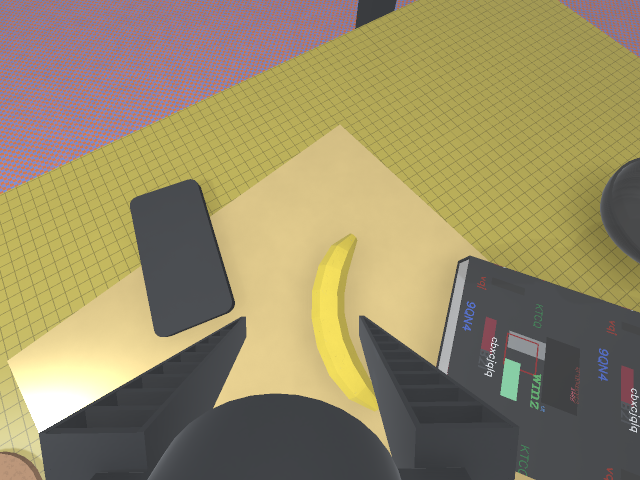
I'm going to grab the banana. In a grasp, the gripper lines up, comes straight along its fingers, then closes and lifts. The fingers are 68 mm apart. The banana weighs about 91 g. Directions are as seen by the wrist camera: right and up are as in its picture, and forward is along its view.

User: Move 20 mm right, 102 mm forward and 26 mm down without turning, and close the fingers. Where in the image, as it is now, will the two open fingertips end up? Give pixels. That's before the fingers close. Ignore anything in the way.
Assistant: [295, 318] and [364, 318]

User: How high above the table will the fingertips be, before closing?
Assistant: 11 mm

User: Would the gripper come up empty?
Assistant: No.

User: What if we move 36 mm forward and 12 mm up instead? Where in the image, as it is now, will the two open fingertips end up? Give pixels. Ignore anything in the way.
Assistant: [259, 294] and [351, 293]

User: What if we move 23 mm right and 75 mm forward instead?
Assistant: [296, 298] and [372, 297]
